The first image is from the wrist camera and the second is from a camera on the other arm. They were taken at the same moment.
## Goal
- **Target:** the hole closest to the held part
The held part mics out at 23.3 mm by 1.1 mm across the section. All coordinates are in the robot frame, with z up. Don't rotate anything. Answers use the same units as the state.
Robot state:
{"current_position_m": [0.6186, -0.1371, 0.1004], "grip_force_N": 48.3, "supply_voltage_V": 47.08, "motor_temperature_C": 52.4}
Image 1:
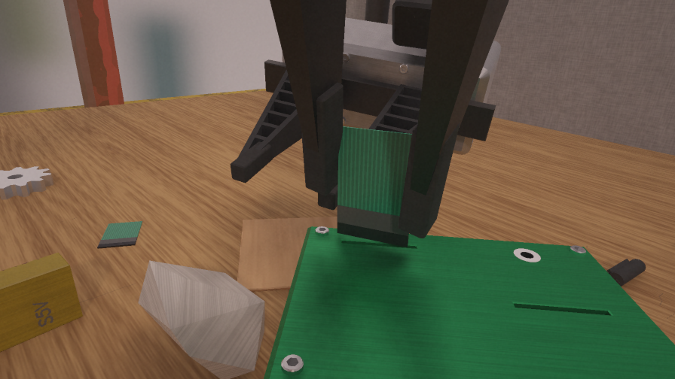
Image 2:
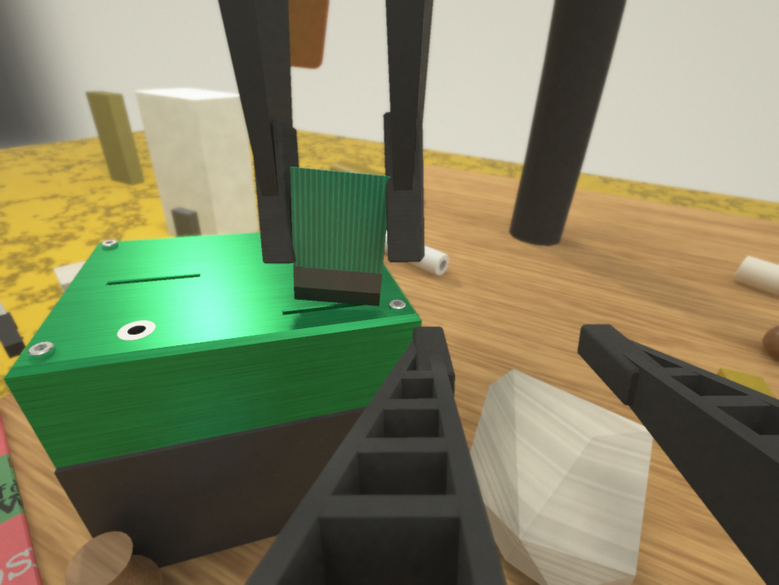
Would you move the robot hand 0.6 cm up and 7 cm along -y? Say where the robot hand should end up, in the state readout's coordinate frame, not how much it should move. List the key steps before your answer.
Now at [0.6186, -0.1371, 0.1004]
Move by [0.0000, -0.0700, 0.0060]
x: 0.6186 + 0.0000 = 0.6186
y: -0.1371 - 0.0700 = -0.2071
z: 0.1004 + 0.0060 = 0.1064
Final answer: [0.6186, -0.2071, 0.1064]

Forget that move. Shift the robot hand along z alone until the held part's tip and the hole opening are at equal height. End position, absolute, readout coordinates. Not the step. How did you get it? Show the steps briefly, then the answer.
Now at [0.6186, -0.1371, 0.1004]
Move by [0.0000, 0.0000, -0.0015]
x: 0.6186 + 0.0000 = 0.6186
y: -0.1371 + 0.0000 = -0.1371
z: 0.1004 - 0.0015 = 0.0989
Final answer: [0.6186, -0.1371, 0.0989]
